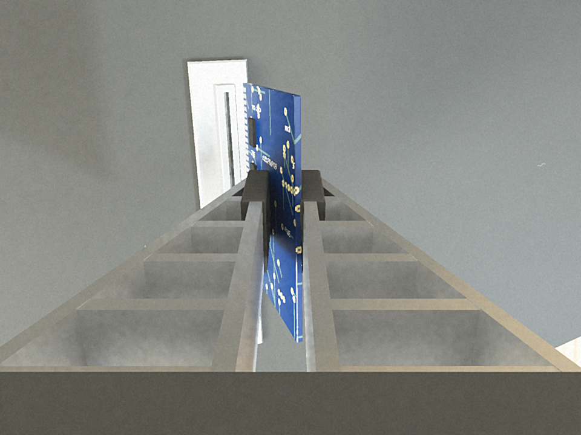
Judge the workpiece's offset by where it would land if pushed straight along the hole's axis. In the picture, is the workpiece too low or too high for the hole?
It's too high in the picture.
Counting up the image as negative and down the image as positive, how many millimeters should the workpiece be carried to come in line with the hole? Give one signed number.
+5 mm
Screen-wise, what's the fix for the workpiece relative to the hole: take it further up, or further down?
Take it further down on the screen.
